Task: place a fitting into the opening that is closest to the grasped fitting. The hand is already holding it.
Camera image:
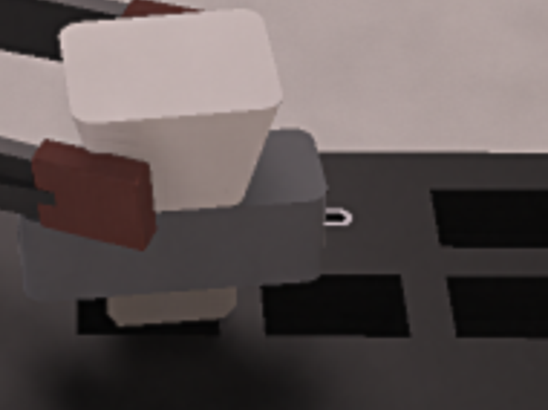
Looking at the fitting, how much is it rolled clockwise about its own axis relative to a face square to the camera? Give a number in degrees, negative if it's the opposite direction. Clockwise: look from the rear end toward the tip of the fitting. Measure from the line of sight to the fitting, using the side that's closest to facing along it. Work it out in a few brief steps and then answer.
Across its tip, its midline runs from x=115, y=304 to x=220, y=296
Square to the camera, that would run from x=115, y=300 to x=220, y=300
So it's rolled about 7° counterclockwise
=> -7

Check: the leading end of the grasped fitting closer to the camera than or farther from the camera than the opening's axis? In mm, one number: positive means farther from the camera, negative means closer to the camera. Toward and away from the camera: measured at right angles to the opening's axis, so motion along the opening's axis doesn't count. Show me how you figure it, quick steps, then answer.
Tip at x=167, y=300, opening at x=146, y=303
Gap along the axis ≈ 4.0 mm
Pushed straight in, it lands at x=166, y=317
Its miss has a component of 12.5 px closer to the camera
Scale that way ≈ 3.64 px/mm
Offset = 12.5 / 3.64 = 3.4 mm
=> -3.4

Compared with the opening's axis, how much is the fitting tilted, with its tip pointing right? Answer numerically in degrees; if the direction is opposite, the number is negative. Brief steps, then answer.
Tip at x=167, y=300
50 mm back along its center line: x=168, y=72
If it were straight, that would be at x=181, y=72
The difference has a component of 13.1 px left
At about 6.1 px/mm, that's 13.1 / 6.1 = 2.1 mm
Its rear end leans asin(2.1 / 50) = 2° that way, so its tip points right
=> 2

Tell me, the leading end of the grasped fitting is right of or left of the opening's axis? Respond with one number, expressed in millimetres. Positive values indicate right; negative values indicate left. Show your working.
Tip at x=167, y=300, opening at x=146, y=303
Gap along the axis ≈ 4.0 mm
Pushed straight in, it lands at x=166, y=317
Its miss has a component of 20.9 px right
Scale that way ≈ 5.62 px/mm
Offset = 20.9 / 5.62 = 3.7 mm
=> 3.7

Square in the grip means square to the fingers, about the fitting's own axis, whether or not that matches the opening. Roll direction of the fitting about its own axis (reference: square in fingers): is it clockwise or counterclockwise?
counterclockwise
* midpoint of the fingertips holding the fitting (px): x=191, y=132
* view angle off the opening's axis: 49 deg
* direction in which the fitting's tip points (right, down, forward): [0.11, 0.75, 0.66]
